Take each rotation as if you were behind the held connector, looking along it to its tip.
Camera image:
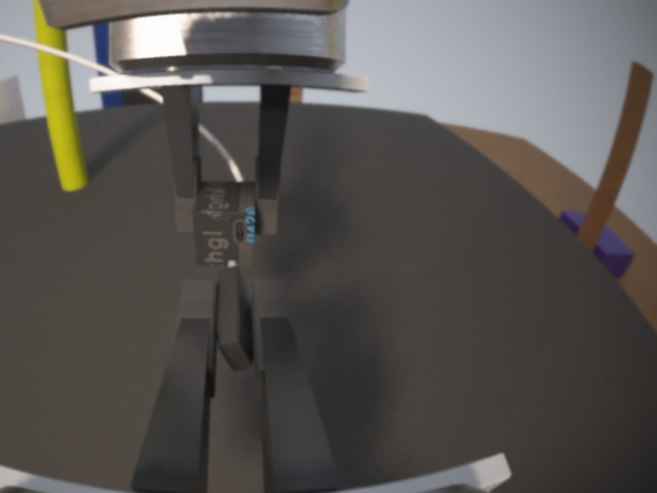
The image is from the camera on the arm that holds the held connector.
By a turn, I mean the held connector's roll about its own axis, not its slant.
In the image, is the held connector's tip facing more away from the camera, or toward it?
away
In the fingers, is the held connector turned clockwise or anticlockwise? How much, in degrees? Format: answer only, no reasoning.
anticlockwise, 20°
